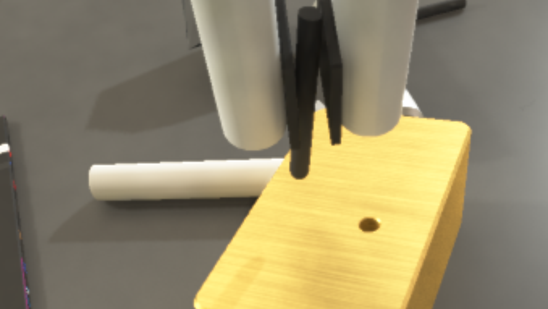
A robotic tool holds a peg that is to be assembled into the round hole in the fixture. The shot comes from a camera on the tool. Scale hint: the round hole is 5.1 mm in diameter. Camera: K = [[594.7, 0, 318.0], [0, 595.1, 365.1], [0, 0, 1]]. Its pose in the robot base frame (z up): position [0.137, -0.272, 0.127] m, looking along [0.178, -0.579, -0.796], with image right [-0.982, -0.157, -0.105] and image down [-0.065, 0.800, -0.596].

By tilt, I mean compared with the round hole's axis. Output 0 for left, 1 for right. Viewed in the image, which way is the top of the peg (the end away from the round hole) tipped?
1
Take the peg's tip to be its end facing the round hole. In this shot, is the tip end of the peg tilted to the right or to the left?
It's tilted to the left.
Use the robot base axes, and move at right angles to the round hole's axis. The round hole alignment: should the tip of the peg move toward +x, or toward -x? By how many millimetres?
17.3 mm -x
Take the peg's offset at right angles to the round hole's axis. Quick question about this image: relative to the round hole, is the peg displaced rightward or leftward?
It's displaced leftward.
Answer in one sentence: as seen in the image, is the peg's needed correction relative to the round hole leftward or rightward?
Its needed correction is rightward.
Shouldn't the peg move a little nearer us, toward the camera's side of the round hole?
Yes
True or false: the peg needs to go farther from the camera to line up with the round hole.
False
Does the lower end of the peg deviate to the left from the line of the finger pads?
yes
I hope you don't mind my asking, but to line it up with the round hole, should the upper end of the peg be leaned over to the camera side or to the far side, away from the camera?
Far side
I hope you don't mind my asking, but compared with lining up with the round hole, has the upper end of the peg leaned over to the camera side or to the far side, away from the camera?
Camera side
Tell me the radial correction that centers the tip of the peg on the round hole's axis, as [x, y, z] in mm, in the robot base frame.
[-17.3, 6.1, 0.0]
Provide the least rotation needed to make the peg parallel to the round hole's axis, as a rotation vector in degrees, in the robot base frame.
[4, 12, 0]
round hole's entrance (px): (369, 224)
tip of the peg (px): (298, 177)
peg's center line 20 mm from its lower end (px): (304, 103)
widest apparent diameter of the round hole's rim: 21 px
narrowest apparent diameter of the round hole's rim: 14 px
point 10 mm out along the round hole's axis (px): (367, 189)
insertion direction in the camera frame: [0.10, 0.60, 0.80]
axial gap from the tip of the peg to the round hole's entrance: 8.9 mm
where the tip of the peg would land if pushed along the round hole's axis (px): (303, 206)
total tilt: 12.5 degrees
